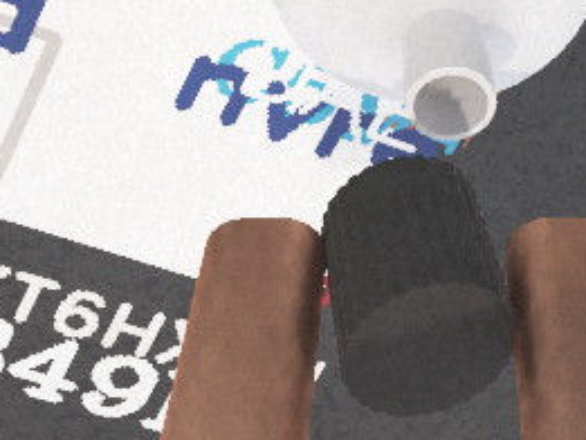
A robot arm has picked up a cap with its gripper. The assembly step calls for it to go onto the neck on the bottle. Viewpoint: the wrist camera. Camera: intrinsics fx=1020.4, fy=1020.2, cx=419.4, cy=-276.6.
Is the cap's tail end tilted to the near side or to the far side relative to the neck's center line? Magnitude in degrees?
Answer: 1° to the far side

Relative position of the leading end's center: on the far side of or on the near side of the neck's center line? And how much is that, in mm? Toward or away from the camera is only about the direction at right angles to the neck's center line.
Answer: 7.2 mm to the far side

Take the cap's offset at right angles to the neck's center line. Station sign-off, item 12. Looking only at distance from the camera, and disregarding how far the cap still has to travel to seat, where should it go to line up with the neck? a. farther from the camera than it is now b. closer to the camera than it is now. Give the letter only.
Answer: b

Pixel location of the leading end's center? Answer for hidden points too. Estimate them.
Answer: (400, 218)

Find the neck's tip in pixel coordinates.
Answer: (450, 105)

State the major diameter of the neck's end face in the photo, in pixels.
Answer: 92

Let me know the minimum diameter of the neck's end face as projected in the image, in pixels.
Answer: 73

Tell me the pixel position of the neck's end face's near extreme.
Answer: (448, 68)

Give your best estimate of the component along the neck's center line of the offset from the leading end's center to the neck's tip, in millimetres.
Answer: 9.8

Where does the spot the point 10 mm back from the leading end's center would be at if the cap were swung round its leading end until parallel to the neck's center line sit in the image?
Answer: (402, 292)

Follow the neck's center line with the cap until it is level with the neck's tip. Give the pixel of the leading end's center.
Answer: (397, 155)

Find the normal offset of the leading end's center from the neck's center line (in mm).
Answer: 10.1
